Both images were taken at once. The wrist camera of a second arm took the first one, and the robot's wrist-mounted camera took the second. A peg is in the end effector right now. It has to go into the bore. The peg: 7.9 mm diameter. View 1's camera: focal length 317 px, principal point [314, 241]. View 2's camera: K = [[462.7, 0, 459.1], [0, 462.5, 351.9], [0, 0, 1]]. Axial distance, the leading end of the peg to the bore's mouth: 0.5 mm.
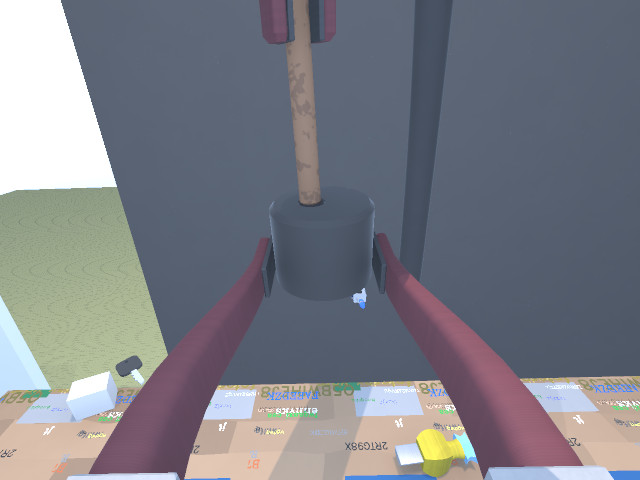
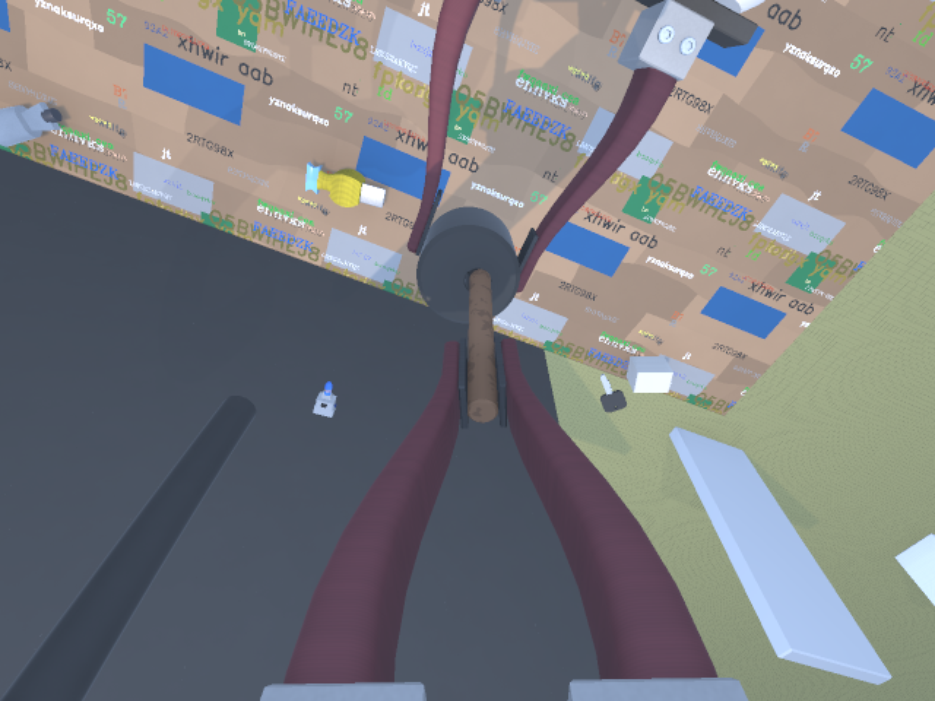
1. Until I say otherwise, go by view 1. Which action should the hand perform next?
Tilt the peg's back end 6° toward the camera, pivoting on its leading end. Move the peg 1.7 mm away from the camera. Then push it straight in.
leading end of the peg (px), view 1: [310, 202]
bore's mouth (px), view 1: [311, 201]
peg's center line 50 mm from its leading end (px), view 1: [298, 46]
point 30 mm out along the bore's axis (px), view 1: [307, 116]
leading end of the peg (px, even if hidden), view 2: [480, 278]
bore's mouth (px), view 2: [477, 281]
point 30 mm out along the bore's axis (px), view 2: [479, 314]
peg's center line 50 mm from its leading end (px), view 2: [481, 355]
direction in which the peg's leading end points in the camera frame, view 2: [0.03, -0.58, 0.81]
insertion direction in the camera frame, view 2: [0.02, -0.49, 0.87]
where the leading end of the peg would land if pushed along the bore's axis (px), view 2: [480, 277]
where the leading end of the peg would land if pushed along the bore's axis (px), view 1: [310, 203]
